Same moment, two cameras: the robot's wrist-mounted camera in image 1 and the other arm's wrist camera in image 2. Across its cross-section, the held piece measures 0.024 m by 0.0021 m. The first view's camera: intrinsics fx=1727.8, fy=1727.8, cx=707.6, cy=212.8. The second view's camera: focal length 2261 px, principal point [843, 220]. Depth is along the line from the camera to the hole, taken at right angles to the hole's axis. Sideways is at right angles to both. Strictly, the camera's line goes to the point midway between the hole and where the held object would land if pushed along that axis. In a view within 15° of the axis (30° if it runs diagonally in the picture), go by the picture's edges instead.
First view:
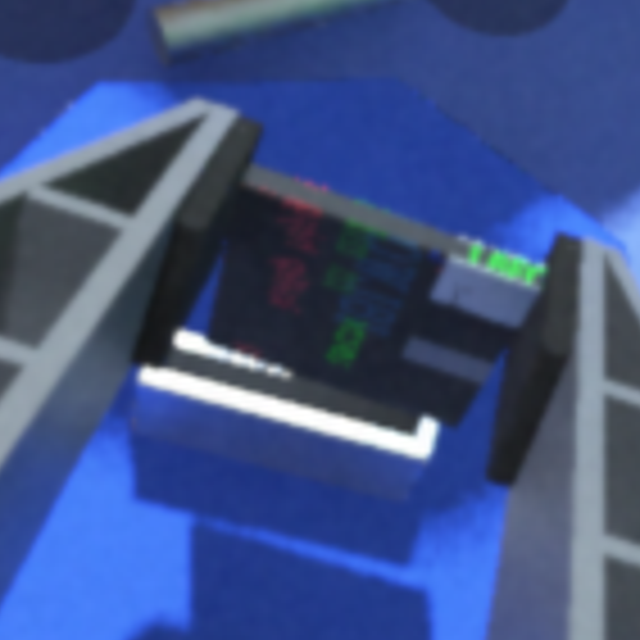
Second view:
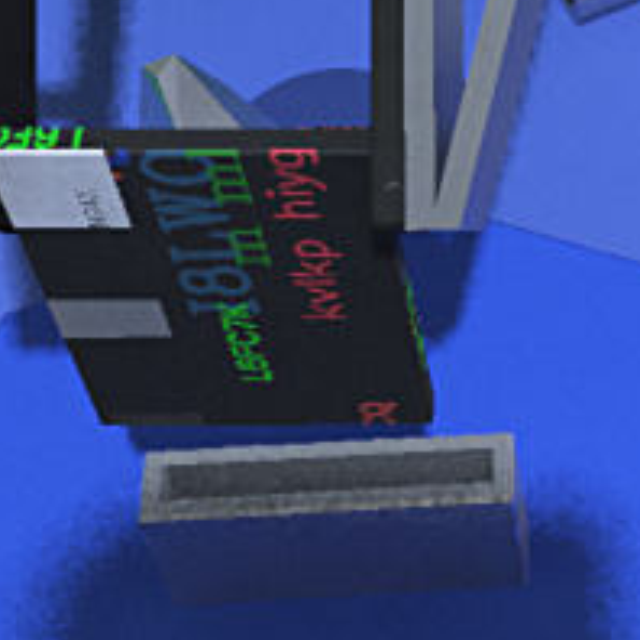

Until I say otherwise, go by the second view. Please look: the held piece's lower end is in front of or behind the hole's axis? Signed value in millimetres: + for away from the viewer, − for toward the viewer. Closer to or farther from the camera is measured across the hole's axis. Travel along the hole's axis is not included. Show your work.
The second view: bottom at [270, 414], hole at [327, 473]
The first view: bottom at [335, 378], hole at [294, 391]
Let g be the gap along the axis, d the offset away from the second view's camera, and s the offset to the right in the second view
s ≈ -2.6 mm
In the second view it looks 5.4 mm out along the axis: 0.53 g + 0.85 d + 0.01 s = 5.4
In the first view it looks 2.3 mm out along the axis: 0.37 g - 0.87 d - 0.32 s = 2.3
Solving: g = 7.7 mm, d = 1.6 mm
So: 1.6

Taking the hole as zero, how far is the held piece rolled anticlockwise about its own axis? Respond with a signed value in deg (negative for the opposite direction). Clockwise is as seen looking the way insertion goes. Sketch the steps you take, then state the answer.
Across its bottom, its midline runs from [104, 415] to [434, 413]
Matched to the hole, that would run from [103, 423] to [435, 405]
So it's rolled about 3° clockwise
So: -3
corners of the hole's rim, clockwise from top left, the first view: [169, 341], [425, 412], [417, 441], [159, 370]
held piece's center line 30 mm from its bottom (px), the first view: [392, 237]
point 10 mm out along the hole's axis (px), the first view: [308, 352]
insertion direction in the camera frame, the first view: [-0.33, 0.44, 0.83]
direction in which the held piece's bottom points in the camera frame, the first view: [-0.33, 0.44, 0.83]
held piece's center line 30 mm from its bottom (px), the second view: [186, 158]
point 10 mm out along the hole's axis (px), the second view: [305, 403]
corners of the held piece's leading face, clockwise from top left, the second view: [107, 402], [435, 401], [433, 425], [102, 427]
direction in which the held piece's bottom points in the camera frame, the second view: [-0.03, 0.60, 0.80]
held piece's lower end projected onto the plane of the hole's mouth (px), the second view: [287, 467]
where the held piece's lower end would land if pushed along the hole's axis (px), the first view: [323, 407]
